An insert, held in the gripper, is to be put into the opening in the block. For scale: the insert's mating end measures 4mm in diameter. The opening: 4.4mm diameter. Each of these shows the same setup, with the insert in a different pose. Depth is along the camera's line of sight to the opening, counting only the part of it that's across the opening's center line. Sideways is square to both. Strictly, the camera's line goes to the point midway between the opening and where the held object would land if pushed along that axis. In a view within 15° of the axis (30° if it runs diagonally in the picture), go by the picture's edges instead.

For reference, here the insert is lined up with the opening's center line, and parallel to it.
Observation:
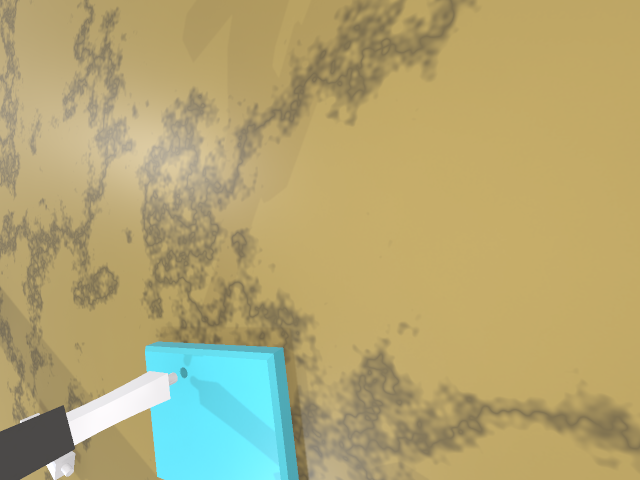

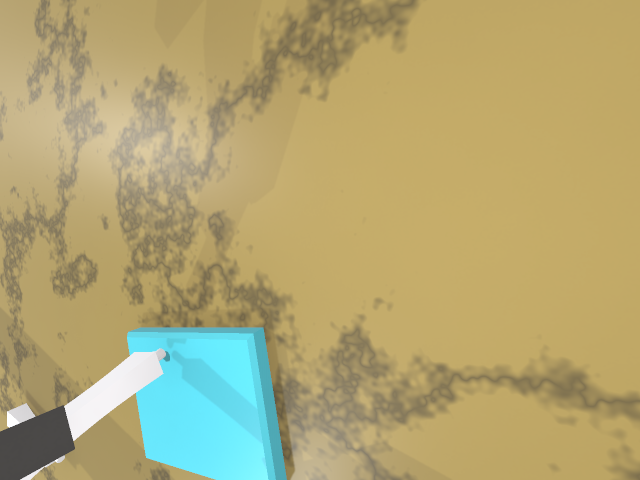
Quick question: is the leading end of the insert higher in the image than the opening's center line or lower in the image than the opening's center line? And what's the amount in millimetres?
2 mm higher
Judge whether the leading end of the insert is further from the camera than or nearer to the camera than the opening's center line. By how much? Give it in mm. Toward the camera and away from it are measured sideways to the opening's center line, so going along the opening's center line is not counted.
3 mm nearer
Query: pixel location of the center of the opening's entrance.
[166, 356]
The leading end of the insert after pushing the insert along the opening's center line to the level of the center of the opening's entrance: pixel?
[168, 349]

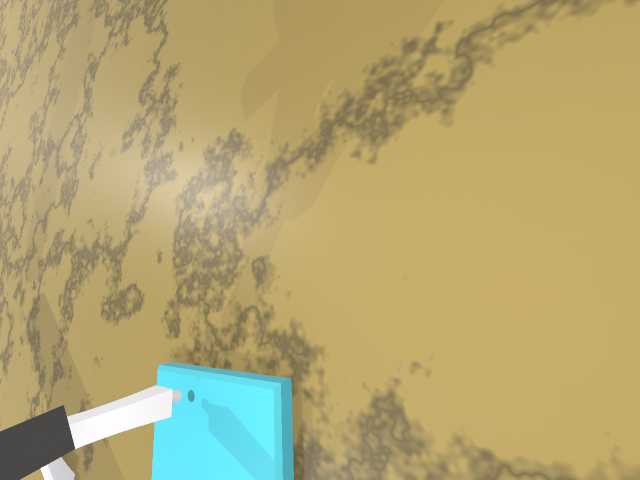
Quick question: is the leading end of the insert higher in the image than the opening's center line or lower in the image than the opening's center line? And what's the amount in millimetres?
2 mm higher
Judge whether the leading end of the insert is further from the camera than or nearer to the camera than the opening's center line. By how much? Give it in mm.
1 mm nearer
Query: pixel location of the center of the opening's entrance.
[191, 396]
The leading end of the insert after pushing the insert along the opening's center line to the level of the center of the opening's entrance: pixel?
[192, 390]

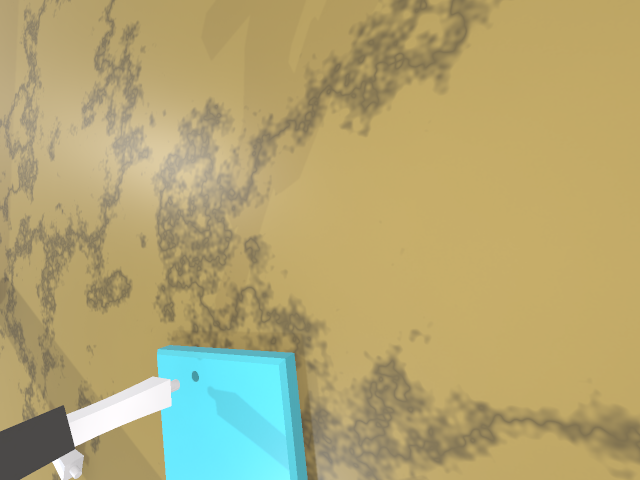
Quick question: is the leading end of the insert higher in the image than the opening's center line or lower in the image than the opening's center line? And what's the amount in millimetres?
0 mm
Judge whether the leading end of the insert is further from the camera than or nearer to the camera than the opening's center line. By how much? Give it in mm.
1 mm further
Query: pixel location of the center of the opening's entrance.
[195, 376]
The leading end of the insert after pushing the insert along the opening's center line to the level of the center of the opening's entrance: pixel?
[193, 376]

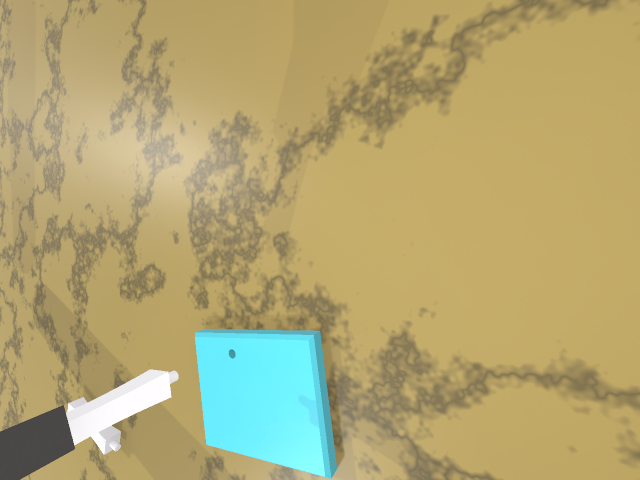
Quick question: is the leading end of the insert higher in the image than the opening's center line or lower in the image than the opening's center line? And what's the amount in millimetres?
3 mm higher
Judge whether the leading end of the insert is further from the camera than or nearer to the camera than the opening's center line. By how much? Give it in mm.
1 mm further
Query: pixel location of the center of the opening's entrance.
[231, 354]
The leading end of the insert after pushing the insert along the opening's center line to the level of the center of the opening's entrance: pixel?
[229, 349]

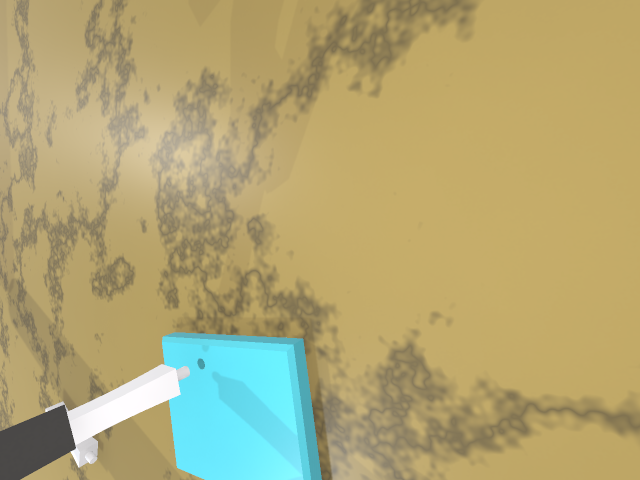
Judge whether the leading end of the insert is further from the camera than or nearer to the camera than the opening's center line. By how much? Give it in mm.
0 mm
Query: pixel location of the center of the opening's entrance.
[200, 364]
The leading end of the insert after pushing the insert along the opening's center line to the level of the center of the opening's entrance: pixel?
[200, 364]

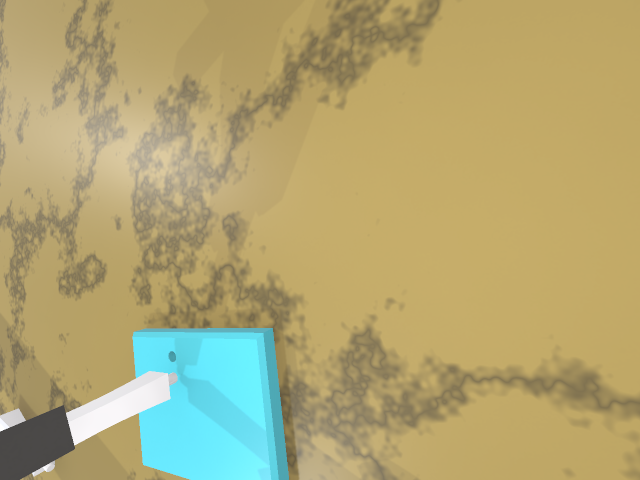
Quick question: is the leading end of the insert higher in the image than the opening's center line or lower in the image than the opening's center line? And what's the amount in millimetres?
8 mm lower
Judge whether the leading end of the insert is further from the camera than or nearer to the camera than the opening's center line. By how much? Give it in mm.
0 mm
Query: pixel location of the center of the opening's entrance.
[172, 356]
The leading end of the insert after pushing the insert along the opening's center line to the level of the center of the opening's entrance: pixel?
[178, 375]

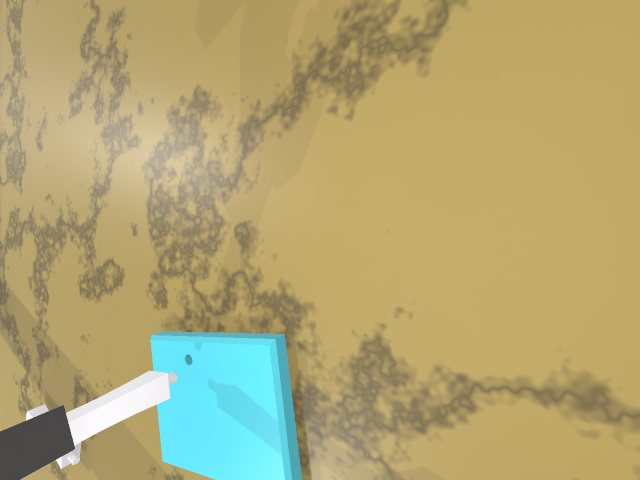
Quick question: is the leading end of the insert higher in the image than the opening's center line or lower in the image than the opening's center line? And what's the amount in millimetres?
4 mm lower
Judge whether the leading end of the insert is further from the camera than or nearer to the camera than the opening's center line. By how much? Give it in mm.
0 mm
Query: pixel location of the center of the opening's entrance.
[188, 360]
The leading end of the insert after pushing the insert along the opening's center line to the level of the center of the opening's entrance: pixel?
[191, 368]
